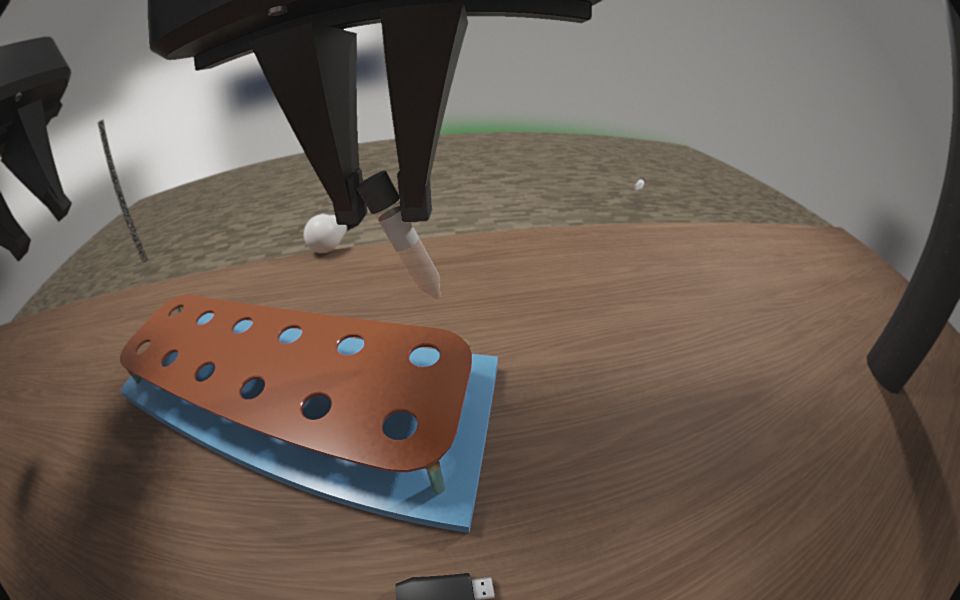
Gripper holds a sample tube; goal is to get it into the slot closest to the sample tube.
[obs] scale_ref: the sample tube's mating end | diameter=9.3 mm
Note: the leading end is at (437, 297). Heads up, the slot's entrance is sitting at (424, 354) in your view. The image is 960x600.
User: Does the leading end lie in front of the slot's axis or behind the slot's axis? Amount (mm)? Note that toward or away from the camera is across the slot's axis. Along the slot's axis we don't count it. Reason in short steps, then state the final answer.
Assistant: Leading end at (437, 297), slot at (424, 354)
Gap along the axis ≈ 23.3 mm
Pushed straight in, it lands at (441, 340)
Its miss has a component of 11.3 px away from the viewer
Scale that way ≈ 1.67 px/mm
Offset = 11.3 / 1.67 = 6.8 mm
Answer: Behind, 6.8 mm
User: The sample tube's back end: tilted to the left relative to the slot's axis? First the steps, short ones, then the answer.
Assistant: Leading end at (437, 297)
50 mm back along its center line: (373, 182)
If it were straight, that would be at (428, 169)
The difference has a component of 56.5 px to the left
At about 3.12 px/mm, that's 56.5 / 3.12 = 18.1 mm
Its back end leans asin(18.1 / 50) = 21° that way, so its leading end points to the right
Answer: Yes
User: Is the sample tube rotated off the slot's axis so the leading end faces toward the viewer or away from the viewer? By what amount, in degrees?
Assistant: Toward, 4 degrees
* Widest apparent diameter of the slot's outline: 31 px
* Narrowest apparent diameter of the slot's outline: 22 px
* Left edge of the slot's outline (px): (408, 356)
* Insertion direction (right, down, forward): [0.00, 0.79, 0.61]
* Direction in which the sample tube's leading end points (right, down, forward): [0.37, 0.74, 0.56]
